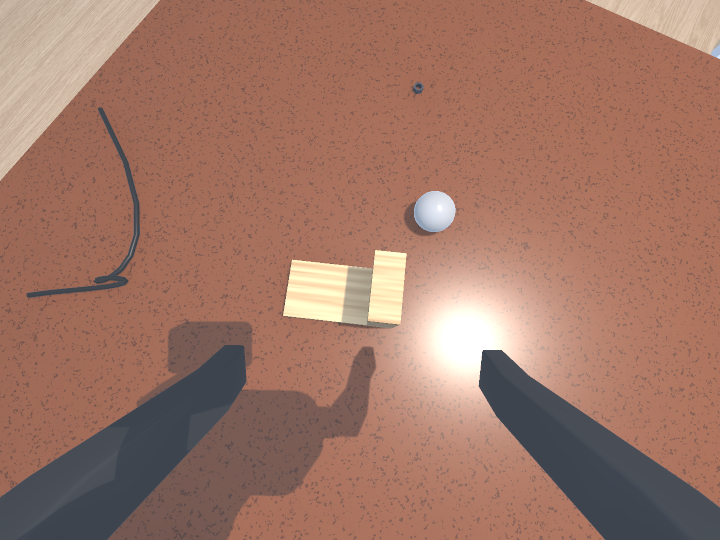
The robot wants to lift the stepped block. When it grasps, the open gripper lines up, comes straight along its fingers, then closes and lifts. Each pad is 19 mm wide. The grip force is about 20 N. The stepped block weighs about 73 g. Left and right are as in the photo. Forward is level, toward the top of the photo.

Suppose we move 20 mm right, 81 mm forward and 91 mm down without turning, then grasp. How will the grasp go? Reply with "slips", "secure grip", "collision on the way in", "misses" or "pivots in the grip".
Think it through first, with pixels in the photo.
Open fingertips: [319, 248] and [457, 250]
Their height above the table: 59 mm
Way in: clear.
The fingers overlap it by 19 mm from their tips.
Width at the pads: 23 mm
Once gripped, the pads press on it head-on.
Weight: about 73 g
Center of mass: [366, 293]
The pads can hold that.
Answer: secure grip

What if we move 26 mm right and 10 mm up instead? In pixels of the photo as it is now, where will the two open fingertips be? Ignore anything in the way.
[298, 366] and [550, 370]

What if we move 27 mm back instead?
[241, 428] and [485, 433]

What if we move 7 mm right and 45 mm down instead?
[283, 359] and [465, 362]

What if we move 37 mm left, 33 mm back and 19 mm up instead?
[126, 458] and [407, 465]
